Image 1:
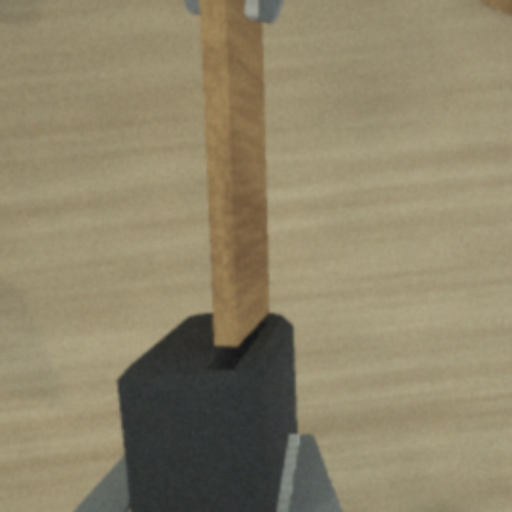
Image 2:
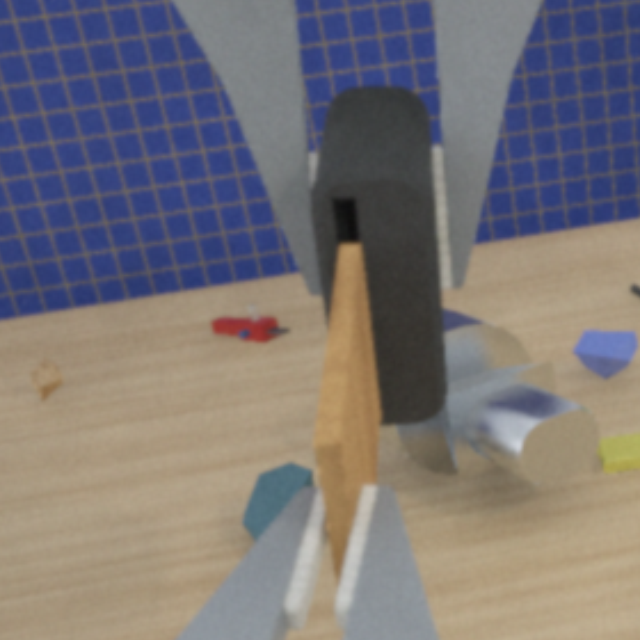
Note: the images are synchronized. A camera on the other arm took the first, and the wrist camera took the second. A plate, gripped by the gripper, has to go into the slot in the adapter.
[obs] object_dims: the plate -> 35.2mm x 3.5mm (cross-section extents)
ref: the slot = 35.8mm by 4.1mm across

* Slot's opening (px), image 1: (240, 342)
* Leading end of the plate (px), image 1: (245, 327)
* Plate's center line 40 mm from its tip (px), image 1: (236, 70)
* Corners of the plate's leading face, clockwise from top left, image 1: (214, 346), (251, 312), (269, 312), (237, 347)
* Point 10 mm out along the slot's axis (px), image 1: (237, 279)
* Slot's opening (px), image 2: (355, 294)
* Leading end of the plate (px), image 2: (361, 333)
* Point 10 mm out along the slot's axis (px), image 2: (352, 320)
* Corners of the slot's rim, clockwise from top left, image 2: (331, 198), (355, 197), (376, 380), (354, 381)
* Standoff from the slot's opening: 1 mm
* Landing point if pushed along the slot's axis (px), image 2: (361, 330)
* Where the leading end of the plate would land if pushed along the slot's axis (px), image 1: (245, 333)

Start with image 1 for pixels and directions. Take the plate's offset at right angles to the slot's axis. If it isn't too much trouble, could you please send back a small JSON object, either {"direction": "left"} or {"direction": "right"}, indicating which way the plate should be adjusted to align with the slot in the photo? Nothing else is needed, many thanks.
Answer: {"direction": "left"}

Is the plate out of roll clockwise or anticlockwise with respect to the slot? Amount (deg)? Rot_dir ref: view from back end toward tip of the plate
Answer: 0°

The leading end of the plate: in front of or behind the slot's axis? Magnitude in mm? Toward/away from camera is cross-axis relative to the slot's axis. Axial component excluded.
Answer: Behind, 7 mm

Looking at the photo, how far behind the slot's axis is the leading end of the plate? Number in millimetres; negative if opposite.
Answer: 7

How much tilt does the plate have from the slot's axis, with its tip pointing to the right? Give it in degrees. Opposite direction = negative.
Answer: -1

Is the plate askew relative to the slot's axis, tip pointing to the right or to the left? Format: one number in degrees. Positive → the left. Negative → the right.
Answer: 1

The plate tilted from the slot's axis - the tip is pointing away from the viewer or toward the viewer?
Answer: Toward

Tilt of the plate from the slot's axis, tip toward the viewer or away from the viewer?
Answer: Toward
